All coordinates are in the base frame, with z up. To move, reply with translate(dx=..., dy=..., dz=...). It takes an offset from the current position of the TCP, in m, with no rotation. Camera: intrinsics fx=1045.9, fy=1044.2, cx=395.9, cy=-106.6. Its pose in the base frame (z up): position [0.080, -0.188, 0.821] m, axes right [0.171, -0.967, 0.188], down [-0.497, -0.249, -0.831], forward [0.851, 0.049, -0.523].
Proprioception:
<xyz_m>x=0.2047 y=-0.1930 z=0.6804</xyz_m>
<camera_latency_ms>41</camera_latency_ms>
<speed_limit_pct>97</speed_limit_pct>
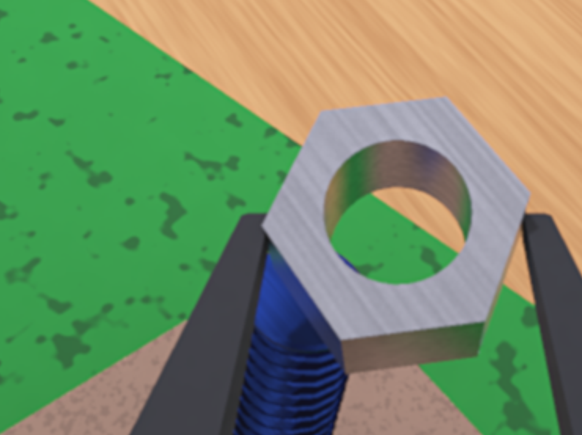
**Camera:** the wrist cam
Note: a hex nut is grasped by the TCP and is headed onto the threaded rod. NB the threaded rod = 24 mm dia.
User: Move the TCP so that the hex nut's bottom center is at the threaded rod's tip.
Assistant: translate(dx=-0.0024, dy=0.0141, dz=-0.0140)

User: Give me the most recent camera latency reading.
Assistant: 41 ms
